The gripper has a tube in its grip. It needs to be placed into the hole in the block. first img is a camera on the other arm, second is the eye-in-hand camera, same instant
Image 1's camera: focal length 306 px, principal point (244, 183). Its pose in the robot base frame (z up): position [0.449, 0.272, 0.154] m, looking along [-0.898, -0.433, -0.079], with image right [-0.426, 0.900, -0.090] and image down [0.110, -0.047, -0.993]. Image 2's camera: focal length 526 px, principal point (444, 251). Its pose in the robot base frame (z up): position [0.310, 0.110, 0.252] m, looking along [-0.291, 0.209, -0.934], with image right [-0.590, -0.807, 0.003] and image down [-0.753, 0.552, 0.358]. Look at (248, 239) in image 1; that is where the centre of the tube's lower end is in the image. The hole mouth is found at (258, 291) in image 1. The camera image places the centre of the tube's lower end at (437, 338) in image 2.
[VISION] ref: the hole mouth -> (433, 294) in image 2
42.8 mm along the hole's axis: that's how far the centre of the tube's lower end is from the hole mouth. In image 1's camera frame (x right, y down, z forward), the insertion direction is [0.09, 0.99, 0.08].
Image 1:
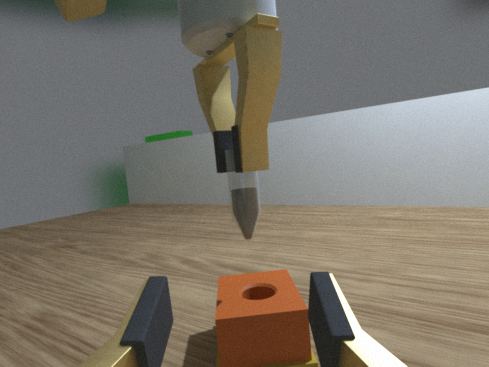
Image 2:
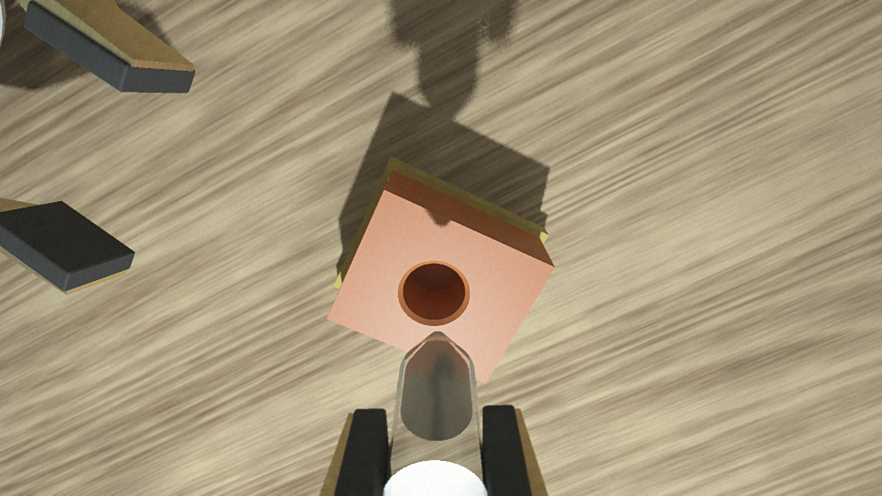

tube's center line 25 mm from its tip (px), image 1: (245, 208)
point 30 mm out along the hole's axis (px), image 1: (254, 254)
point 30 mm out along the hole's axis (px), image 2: (432, 329)
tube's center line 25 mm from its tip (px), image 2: (437, 380)
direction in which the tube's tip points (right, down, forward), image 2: [0.00, -0.36, 0.93]
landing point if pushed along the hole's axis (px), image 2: (438, 286)
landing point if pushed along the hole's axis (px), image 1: (253, 291)

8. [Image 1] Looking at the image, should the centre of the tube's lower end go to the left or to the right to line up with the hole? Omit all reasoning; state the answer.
right
